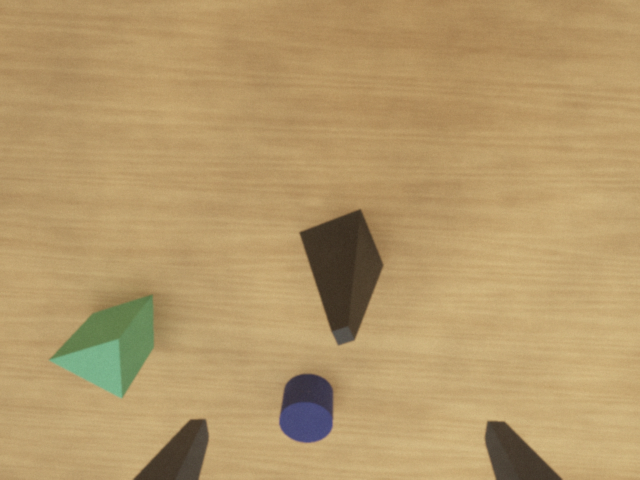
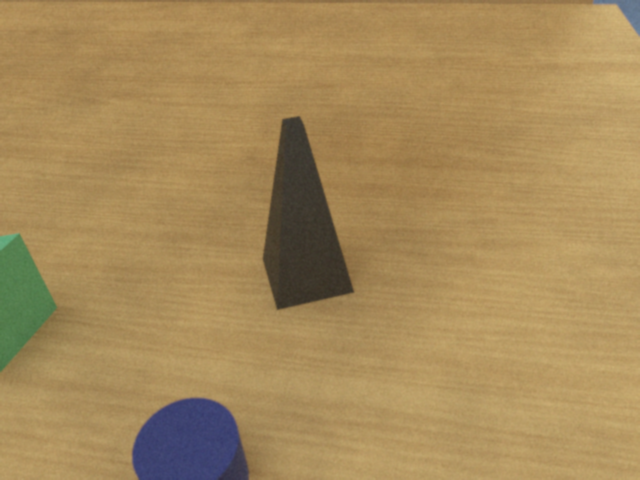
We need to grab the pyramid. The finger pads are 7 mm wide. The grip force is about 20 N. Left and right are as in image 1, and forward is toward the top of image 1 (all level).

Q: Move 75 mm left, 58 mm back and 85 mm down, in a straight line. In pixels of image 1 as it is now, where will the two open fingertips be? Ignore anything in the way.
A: (117, 373) and (256, 373)

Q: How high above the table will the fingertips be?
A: 35 mm

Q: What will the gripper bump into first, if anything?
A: The triangular block

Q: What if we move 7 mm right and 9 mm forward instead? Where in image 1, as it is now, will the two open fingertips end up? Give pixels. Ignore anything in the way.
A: (234, 401) and (523, 402)

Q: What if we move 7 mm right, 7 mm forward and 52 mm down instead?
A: (265, 297) and (463, 296)

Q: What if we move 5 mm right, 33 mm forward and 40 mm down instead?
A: (250, 244) and (479, 240)

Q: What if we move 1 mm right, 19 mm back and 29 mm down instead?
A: (241, 399) and (452, 400)

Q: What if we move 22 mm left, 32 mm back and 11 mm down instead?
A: (158, 473) and (383, 476)

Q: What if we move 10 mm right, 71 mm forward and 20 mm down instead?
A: (241, 126) and (549, 118)
